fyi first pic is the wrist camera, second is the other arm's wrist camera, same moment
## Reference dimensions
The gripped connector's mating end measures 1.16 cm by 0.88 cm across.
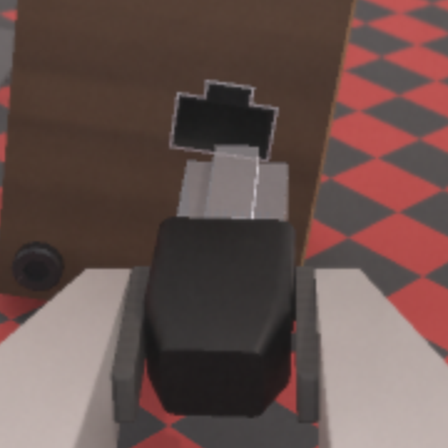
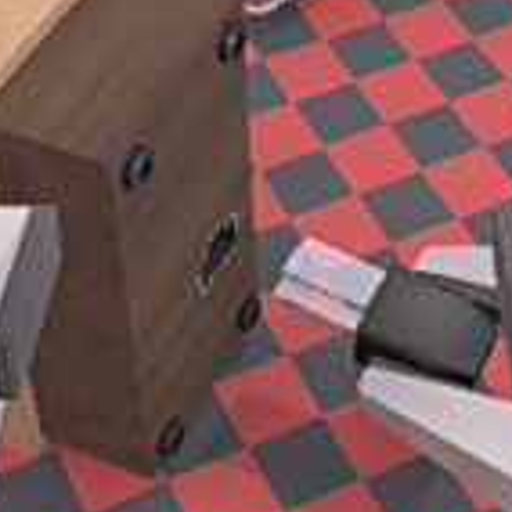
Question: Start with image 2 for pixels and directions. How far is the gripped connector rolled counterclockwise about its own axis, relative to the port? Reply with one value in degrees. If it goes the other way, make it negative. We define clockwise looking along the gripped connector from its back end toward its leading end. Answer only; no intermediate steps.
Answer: 9

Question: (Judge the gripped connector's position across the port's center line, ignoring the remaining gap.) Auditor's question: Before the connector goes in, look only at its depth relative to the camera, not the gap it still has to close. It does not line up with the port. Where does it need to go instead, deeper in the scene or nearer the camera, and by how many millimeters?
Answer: Nearer the camera, 2.8 mm

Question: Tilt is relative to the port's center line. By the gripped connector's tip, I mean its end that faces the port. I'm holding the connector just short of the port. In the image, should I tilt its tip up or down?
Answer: Down

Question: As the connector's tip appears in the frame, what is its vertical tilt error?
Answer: Tip tilted up

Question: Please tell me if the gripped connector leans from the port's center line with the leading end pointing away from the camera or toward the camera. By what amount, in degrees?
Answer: Toward, 4°

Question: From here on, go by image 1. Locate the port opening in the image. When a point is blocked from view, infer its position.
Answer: [223, 127]

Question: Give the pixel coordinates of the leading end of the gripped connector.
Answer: [238, 185]

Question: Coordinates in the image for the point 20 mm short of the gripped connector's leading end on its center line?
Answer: [224, 290]

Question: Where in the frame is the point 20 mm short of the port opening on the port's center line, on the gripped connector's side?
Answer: [216, 202]

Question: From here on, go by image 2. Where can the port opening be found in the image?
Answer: [218, 254]

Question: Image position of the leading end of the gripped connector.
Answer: [289, 273]

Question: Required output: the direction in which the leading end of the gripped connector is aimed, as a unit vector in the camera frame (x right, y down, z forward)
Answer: [-0.89, -0.38, 0.24]

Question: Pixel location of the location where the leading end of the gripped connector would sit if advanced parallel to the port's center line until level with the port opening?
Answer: [225, 251]

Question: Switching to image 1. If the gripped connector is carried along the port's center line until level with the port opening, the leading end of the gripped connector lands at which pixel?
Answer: [240, 142]
